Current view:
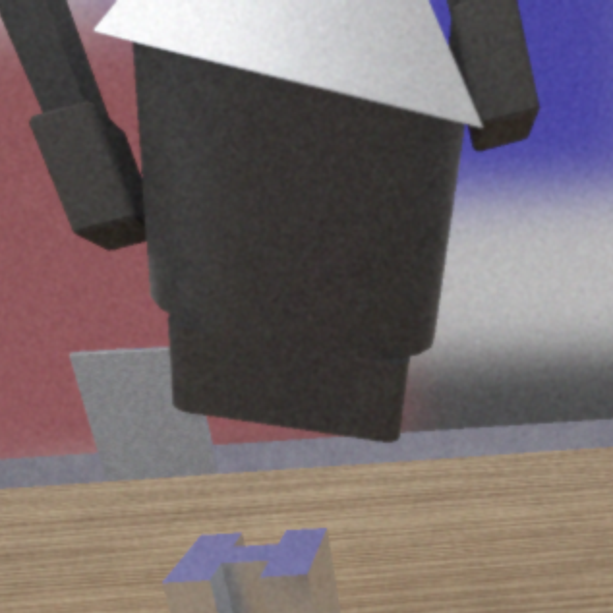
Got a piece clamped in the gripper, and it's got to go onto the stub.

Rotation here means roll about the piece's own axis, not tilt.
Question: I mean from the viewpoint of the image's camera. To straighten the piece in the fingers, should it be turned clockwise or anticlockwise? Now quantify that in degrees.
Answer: Anticlockwise, 5°
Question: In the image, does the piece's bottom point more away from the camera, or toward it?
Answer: Away
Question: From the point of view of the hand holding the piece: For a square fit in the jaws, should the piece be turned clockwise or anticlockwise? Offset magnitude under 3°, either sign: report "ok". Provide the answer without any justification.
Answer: Anticlockwise
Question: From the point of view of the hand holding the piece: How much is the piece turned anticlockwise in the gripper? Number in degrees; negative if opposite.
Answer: -5
